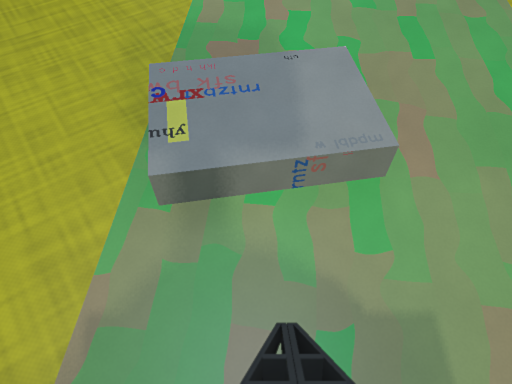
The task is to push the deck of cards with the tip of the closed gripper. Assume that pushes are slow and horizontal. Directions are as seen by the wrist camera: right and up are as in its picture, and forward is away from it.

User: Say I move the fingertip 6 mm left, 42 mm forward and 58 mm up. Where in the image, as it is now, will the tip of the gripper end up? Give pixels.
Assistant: [262, 153]

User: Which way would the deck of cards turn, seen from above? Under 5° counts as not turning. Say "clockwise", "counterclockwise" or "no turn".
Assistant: no turn
